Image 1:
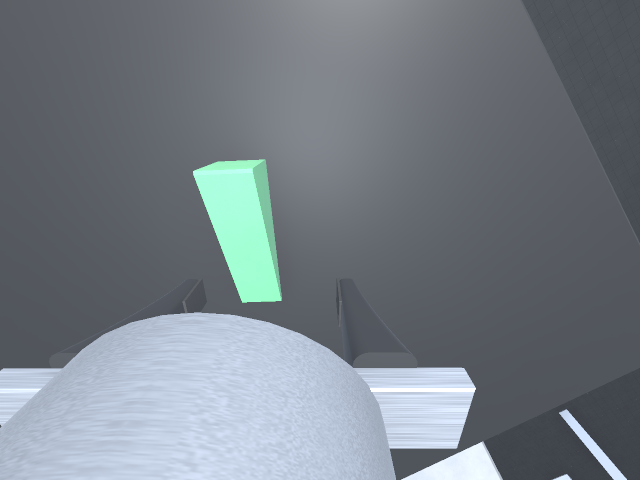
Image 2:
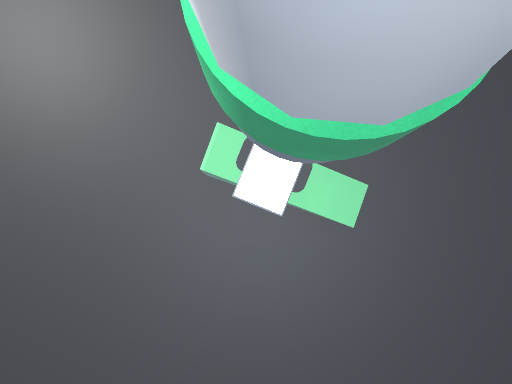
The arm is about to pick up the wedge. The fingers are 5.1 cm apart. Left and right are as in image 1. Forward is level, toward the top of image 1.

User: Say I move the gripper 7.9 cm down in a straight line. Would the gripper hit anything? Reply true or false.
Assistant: true
